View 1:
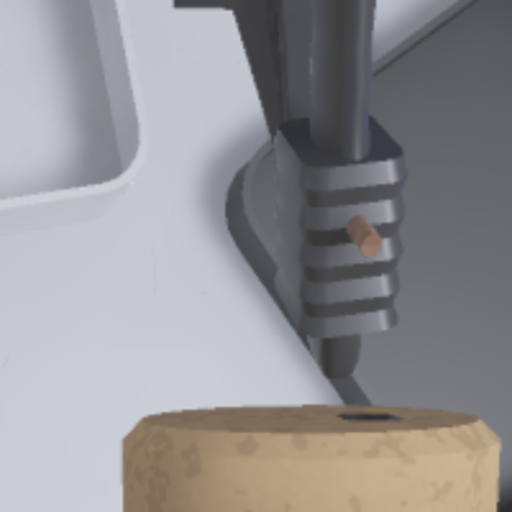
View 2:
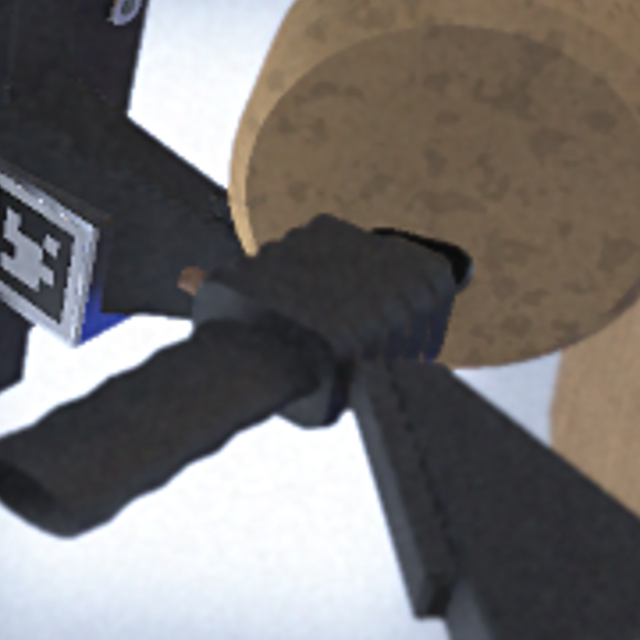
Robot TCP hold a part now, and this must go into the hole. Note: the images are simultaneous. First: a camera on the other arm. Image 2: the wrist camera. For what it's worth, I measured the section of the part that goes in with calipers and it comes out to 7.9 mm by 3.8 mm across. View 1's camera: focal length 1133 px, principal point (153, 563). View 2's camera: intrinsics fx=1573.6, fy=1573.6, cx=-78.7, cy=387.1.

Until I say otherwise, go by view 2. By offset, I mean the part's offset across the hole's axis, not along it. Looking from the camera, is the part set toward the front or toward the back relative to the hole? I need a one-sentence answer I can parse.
It is set toward the front.
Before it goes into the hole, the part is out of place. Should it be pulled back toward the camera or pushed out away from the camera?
Pushed out
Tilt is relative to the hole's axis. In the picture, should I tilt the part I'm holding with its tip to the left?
Yes
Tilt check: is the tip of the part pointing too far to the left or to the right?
right
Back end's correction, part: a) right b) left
a
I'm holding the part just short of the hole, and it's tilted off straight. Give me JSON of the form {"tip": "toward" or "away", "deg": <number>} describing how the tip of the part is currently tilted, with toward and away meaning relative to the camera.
{"tip": "away", "deg": 6.5}
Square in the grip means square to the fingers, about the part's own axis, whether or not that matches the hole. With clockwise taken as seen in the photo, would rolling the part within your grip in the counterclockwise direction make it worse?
No
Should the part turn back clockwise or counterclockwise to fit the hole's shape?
clockwise
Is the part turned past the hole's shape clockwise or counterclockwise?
counterclockwise
